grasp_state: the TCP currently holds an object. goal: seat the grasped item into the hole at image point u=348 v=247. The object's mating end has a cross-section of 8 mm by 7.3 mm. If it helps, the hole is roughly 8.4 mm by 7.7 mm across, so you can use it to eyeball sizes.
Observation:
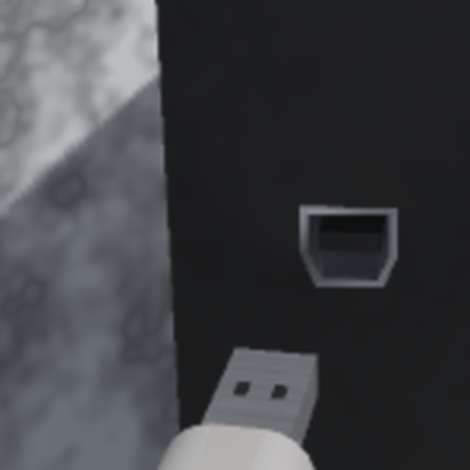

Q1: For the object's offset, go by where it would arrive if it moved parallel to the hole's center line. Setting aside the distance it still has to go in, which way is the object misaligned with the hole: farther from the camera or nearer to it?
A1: Farther
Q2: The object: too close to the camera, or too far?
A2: Too far
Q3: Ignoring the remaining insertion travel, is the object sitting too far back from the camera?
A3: Yes.
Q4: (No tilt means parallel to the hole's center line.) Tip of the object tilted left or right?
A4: Right
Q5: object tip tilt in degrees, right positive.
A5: 6.1
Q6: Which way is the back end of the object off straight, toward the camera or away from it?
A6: Toward the camera, by 7.0°.
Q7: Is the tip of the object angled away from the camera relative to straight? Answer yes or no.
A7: yes
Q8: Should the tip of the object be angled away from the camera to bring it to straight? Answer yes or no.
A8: no
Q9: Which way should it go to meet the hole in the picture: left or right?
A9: Right
